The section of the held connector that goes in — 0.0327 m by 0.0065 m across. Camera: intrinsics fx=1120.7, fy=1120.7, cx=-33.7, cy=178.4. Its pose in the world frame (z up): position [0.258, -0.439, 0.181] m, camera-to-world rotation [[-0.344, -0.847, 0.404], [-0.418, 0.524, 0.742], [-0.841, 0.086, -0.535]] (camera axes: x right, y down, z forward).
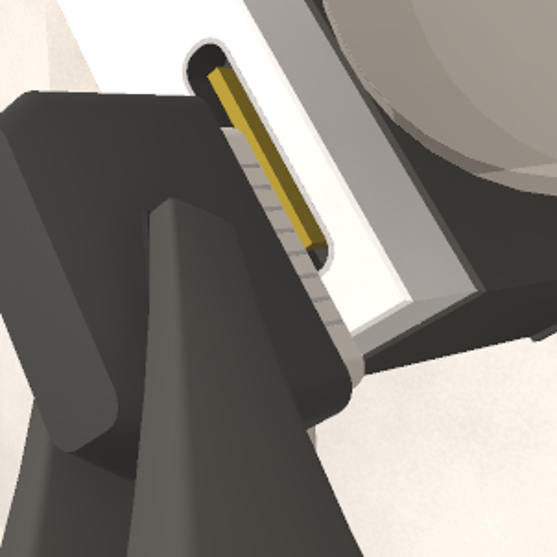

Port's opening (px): [253, 156]
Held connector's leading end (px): [281, 254]
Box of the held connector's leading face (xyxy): [200, 118, 374, 400]
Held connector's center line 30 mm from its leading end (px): [88, 275]
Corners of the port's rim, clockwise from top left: [180, 66], [214, 34], [336, 258], [294, 286]
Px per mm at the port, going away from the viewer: 6.6
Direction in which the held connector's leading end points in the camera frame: [0.79, -0.03, 0.62]
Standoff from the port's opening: 9.5 mm
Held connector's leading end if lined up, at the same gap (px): [203, 157]
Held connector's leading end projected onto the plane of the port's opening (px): [331, 249]
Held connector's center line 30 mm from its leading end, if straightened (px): [88, 275]
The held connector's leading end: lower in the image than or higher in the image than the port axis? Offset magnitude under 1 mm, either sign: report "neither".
Lower
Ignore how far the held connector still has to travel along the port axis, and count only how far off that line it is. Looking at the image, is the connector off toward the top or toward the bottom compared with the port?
It's off toward the bottom of the image.
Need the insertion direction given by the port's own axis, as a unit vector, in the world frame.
[0.00, 0.12, -0.99]
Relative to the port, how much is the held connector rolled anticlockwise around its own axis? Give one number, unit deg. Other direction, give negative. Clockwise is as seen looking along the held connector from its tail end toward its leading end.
0
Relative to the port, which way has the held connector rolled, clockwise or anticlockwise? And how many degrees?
0°
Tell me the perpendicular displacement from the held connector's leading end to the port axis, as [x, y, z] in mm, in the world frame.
[15.2, 3.3, 0.4]
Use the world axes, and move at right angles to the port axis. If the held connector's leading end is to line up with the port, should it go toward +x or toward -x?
+x
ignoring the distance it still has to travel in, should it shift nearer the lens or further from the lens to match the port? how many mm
further from the lens, 10.1 mm
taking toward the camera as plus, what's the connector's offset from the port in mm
+10.1 mm
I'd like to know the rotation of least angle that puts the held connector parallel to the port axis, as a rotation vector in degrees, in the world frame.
[0, 0, 0]
